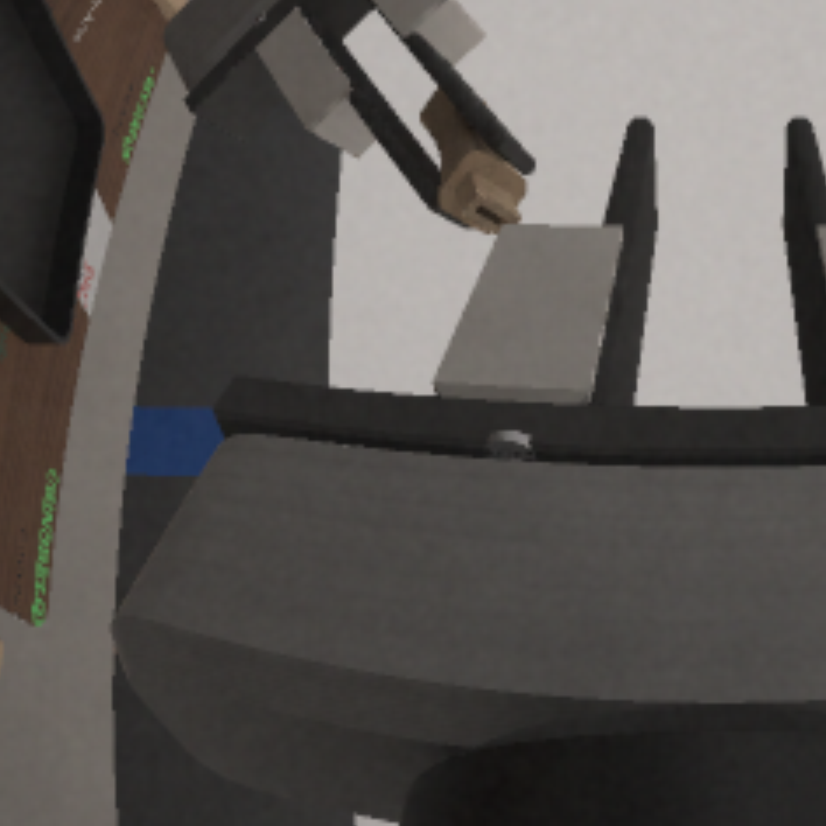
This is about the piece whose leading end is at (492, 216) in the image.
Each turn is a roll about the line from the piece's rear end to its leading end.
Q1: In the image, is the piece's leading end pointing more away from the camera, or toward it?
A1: Toward
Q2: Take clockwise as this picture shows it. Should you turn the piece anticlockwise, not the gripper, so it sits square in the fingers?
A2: No
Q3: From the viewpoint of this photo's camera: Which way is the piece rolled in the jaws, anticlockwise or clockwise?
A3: Anticlockwise
